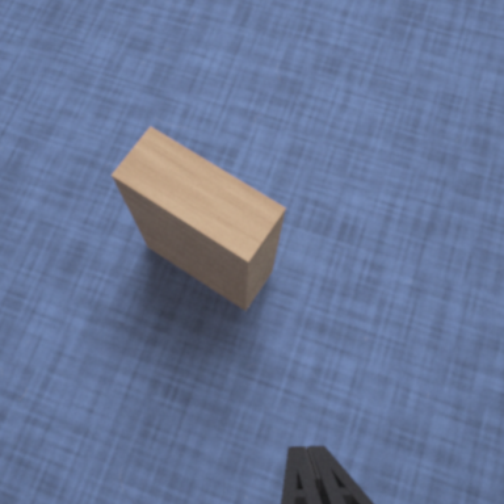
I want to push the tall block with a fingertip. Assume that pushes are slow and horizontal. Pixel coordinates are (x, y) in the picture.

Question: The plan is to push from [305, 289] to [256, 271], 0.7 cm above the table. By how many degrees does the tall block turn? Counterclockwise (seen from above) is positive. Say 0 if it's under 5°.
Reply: 0
